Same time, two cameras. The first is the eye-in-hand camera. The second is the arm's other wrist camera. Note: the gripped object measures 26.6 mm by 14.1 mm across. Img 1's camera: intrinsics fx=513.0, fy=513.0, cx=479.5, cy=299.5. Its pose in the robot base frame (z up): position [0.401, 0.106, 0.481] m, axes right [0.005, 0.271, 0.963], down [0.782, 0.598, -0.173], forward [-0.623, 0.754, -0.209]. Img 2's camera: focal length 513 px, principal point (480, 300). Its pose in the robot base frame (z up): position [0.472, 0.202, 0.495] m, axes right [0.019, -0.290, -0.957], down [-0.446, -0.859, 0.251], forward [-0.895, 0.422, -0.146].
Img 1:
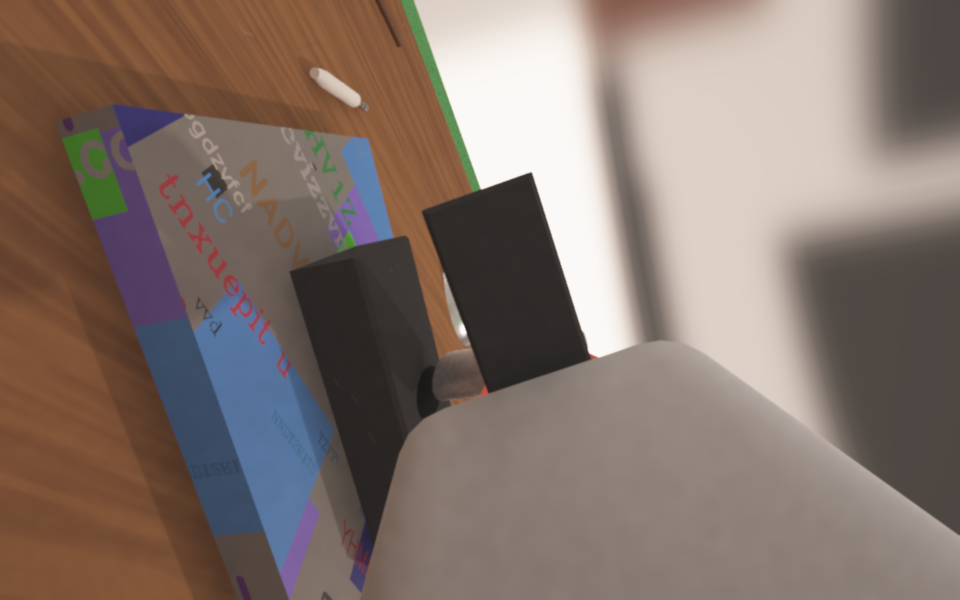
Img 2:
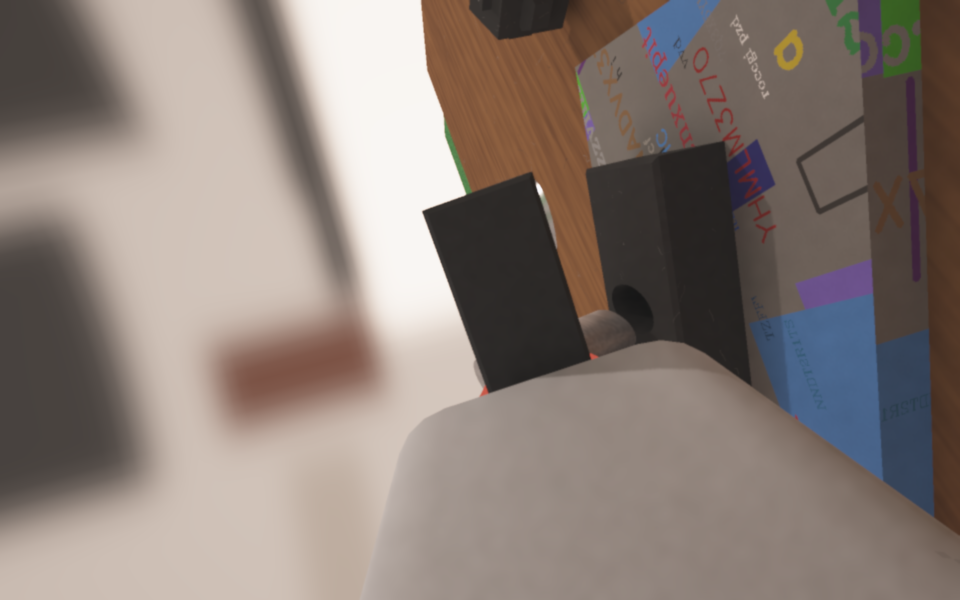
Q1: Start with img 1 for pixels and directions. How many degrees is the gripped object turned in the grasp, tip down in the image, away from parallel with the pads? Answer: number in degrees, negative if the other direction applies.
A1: -2.8
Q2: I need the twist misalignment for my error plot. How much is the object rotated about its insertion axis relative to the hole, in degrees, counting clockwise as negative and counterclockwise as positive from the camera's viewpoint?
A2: 2.2°
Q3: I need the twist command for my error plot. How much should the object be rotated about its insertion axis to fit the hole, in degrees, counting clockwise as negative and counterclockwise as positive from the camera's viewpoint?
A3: -2.2°
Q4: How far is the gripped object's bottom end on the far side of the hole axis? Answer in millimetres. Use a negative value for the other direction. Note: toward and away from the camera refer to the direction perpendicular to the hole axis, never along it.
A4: -2.1
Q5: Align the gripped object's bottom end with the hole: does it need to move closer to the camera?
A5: no
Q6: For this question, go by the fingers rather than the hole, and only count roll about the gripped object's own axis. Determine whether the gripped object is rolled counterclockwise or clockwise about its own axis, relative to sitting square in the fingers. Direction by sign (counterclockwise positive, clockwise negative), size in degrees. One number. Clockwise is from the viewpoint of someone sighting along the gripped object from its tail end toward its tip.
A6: 0.1
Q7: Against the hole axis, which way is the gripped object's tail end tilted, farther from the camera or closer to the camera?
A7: closer
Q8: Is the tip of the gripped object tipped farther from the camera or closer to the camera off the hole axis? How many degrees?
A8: farther, 9.7°
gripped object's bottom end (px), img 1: (447, 375)
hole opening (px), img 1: (429, 391)
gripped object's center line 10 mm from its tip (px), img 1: (473, 371)
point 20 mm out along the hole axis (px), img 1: (483, 384)
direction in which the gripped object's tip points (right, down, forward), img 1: [-0.91, 0.19, 0.37]
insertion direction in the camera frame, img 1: [-0.96, 0.17, 0.21]
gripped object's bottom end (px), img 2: (612, 329)
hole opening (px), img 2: (631, 308)
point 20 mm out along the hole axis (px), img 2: (577, 323)
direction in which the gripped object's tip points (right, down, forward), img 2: [0.90, -0.33, 0.28]
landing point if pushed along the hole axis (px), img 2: (633, 323)
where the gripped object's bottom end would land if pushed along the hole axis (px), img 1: (425, 378)
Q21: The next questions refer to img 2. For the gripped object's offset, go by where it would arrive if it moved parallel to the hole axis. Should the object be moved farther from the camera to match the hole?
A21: No
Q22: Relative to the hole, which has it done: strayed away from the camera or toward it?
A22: away
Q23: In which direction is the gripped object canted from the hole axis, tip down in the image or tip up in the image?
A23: up
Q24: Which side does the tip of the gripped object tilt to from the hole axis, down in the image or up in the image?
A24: up
